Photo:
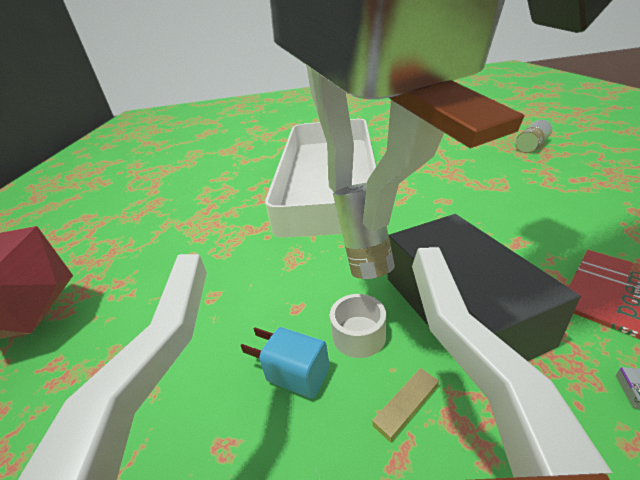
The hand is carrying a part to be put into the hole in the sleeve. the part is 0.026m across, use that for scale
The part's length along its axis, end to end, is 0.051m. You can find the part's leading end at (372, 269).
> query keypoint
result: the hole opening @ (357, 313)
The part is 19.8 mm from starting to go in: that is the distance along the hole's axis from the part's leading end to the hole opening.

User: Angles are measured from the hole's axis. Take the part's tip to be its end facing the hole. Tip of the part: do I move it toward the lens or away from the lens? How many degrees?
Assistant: Away from the lens, 17°
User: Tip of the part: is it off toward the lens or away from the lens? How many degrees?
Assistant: Toward the lens, 17°
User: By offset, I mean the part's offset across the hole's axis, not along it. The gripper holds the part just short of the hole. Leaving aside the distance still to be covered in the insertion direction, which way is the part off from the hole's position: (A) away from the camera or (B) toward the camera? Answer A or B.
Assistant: A
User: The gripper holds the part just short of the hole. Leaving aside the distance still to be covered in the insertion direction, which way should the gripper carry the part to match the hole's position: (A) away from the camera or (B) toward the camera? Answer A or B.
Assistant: B
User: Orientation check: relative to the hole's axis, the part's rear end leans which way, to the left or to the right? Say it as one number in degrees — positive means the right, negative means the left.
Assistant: -9
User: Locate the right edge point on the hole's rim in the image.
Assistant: (380, 312)
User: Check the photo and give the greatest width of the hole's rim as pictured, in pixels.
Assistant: 46
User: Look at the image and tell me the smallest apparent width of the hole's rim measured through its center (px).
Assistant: 34
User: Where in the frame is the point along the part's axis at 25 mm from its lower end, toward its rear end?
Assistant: (364, 230)
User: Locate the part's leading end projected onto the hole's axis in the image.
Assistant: (355, 288)
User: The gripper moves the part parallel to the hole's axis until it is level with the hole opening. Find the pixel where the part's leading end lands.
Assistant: (373, 293)
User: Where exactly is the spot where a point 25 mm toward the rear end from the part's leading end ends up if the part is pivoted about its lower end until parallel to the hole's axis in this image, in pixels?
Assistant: (371, 234)
